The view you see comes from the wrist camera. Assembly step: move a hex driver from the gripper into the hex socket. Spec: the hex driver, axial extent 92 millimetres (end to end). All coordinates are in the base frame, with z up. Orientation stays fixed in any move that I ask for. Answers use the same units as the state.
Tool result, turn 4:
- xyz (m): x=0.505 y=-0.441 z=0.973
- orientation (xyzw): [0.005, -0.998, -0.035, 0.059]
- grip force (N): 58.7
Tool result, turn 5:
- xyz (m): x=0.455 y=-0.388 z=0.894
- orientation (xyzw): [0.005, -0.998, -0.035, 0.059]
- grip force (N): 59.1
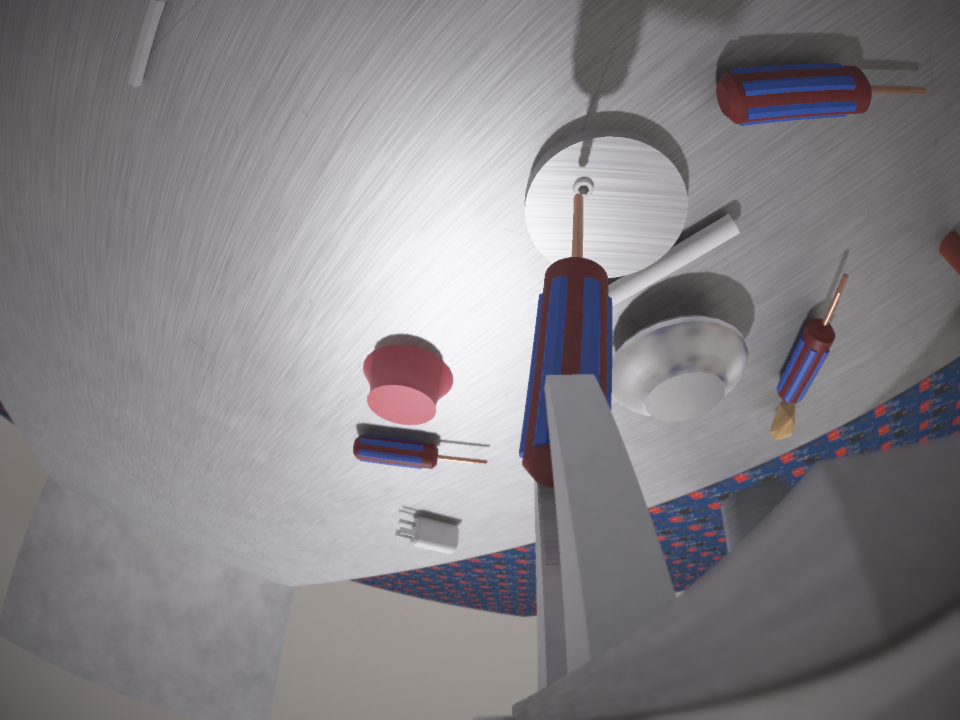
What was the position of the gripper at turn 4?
x=0.505 y=-0.441 z=0.973

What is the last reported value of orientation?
[0.005, -0.998, -0.035, 0.059]
